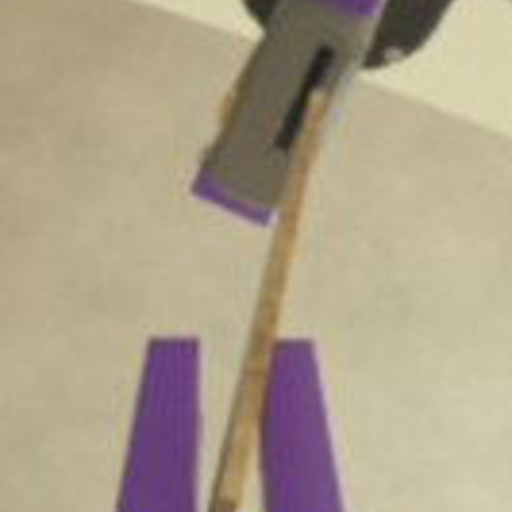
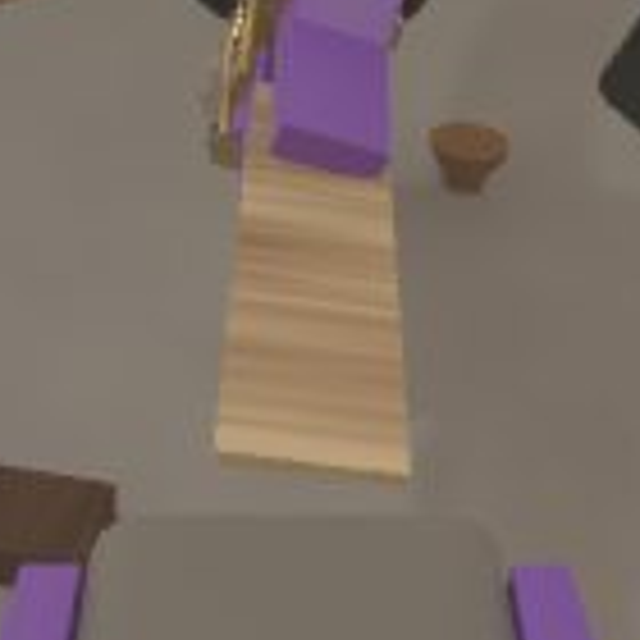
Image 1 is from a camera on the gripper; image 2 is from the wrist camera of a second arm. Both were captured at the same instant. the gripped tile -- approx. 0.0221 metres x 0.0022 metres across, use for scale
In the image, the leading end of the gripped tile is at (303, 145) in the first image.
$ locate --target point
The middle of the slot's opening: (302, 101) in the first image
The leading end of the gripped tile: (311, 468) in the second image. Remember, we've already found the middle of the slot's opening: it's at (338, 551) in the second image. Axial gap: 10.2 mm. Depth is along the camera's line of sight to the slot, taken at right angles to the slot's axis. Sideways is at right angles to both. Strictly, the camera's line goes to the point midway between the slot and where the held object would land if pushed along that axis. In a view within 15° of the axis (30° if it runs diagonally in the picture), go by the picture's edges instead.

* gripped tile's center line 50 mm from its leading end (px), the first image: (266, 308)
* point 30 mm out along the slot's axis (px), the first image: (268, 175)
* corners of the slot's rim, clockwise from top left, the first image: (319, 45), (335, 52), (286, 154), (271, 147)
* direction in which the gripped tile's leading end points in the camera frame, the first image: [0.11, -0.63, 0.77]
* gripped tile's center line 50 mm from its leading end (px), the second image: (316, 238)
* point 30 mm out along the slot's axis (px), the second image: (332, 397)
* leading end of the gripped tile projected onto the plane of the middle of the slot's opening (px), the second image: (312, 526)
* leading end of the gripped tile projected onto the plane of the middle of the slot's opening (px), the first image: (313, 121)

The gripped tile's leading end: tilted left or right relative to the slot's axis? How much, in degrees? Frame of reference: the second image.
left, 1°

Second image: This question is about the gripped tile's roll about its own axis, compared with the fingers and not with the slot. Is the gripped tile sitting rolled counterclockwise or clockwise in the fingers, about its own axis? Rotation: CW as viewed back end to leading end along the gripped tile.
clockwise

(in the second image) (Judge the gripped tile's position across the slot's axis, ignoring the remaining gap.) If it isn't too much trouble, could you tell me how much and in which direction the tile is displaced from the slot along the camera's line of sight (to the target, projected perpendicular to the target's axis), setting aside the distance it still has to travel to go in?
4 mm toward the camera

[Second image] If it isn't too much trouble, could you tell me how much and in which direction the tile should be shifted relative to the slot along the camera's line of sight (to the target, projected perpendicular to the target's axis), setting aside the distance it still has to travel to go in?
4 mm away from the camera

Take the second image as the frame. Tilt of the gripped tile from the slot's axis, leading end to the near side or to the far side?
far side

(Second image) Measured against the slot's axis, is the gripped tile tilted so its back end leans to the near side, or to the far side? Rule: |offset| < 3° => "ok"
near side

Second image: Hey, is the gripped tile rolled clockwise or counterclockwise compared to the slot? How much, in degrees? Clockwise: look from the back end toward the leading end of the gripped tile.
counterclockwise, 8°
